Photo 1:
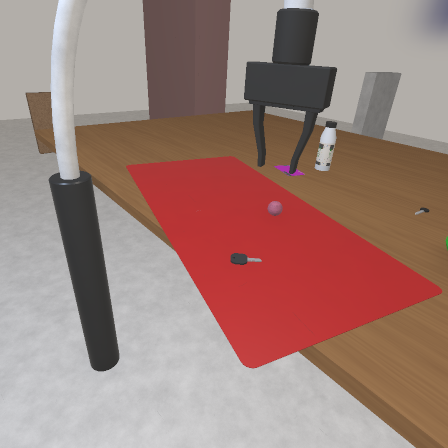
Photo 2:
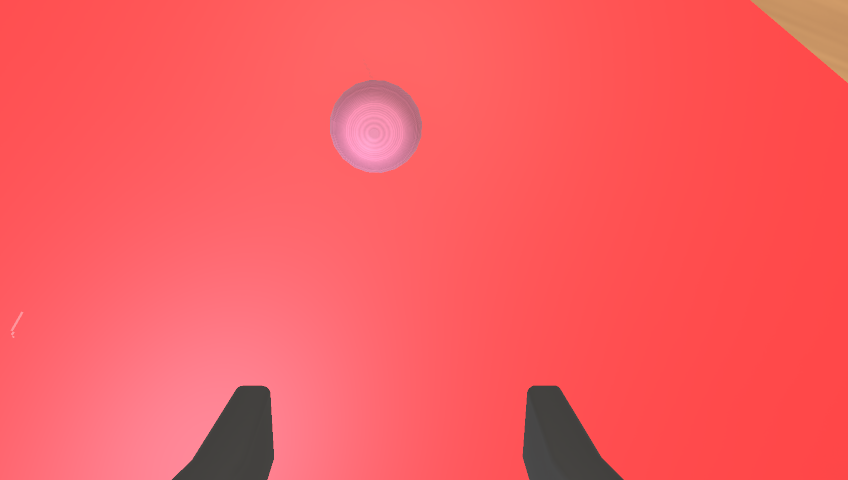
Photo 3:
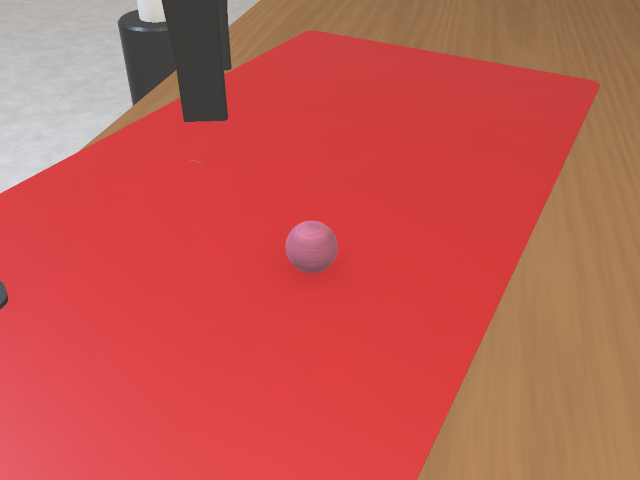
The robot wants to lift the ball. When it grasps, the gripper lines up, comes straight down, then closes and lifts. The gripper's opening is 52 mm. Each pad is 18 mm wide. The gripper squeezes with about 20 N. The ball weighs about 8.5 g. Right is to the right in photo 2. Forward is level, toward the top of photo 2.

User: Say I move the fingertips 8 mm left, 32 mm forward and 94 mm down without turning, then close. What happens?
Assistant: It slips out of the fingers as they lift.
